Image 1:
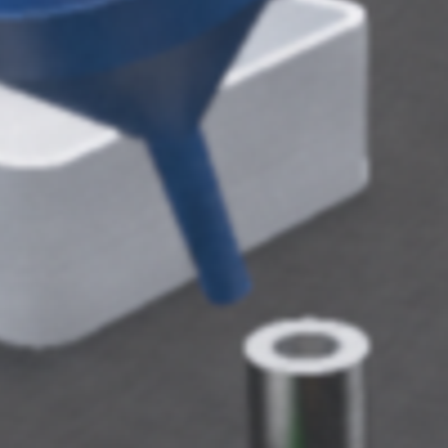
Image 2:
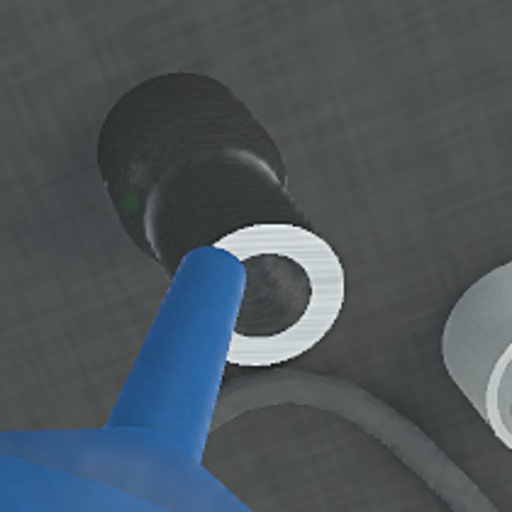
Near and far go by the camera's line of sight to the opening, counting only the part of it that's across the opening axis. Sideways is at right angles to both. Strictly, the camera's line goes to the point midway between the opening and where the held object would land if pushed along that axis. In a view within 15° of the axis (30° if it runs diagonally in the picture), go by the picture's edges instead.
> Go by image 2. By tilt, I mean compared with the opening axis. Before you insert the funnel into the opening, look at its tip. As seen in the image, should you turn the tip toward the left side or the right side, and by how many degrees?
The left side, 22 degrees
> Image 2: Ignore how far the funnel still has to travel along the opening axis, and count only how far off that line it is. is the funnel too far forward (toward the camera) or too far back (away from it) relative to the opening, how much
too far forward, 10.0 mm
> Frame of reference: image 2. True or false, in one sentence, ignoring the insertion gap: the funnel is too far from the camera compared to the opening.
False, it is not too far from the camera.
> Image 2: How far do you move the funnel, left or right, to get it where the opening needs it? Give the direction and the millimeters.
3.4 mm right
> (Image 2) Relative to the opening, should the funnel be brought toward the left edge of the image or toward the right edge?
It should be brought toward the right edge.
